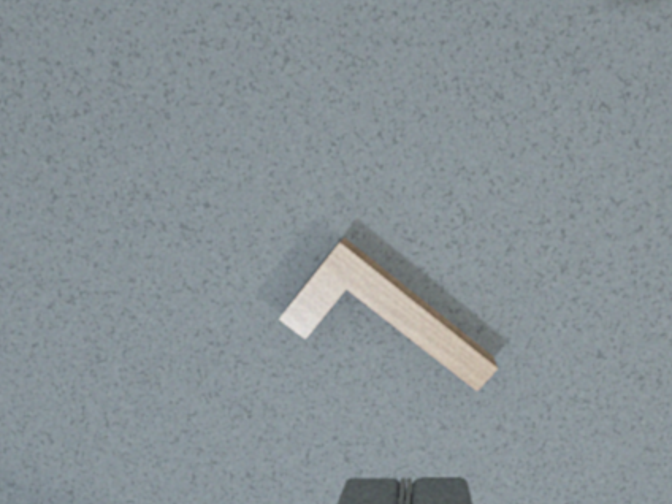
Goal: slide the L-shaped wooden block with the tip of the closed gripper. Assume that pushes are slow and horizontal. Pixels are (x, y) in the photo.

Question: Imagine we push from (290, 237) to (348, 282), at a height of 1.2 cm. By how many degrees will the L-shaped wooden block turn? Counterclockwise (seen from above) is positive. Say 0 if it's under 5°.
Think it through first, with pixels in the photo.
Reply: In the photo, it goes mostly right.
The center of mass is at (387, 311).
The push's line passes through the center of mass.
Pushing right, through the center of mass, slides it with almost no turn.
Answer: 0
